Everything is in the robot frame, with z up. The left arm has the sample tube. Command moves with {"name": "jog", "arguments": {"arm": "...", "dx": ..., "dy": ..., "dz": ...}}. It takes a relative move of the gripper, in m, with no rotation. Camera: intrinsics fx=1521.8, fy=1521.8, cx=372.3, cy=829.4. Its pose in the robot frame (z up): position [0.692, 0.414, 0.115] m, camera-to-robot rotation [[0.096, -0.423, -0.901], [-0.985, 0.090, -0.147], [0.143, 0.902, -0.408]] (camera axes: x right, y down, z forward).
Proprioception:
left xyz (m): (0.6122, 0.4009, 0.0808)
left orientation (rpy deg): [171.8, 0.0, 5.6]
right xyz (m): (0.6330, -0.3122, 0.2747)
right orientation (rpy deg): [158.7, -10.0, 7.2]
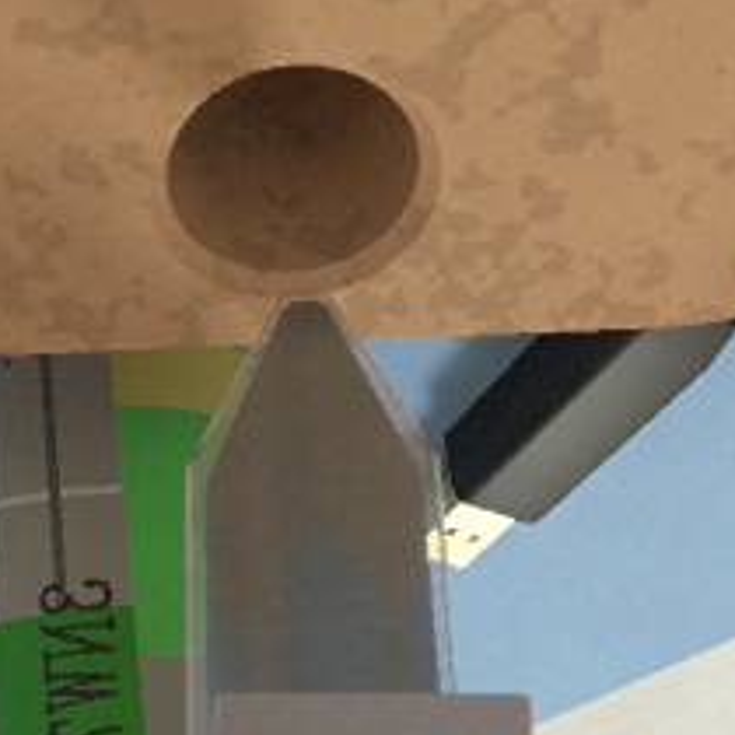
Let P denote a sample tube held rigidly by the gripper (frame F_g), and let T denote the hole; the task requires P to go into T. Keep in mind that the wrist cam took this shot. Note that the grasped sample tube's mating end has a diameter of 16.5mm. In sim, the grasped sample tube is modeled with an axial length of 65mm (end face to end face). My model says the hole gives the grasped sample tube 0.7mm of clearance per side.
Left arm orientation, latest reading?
[171.8, 0.0, 5.6]
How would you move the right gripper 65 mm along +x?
{"name": "jog", "arguments": {"arm": "right", "dx": 0.0650, "dy": 0.0000, "dz": 0.0000}}
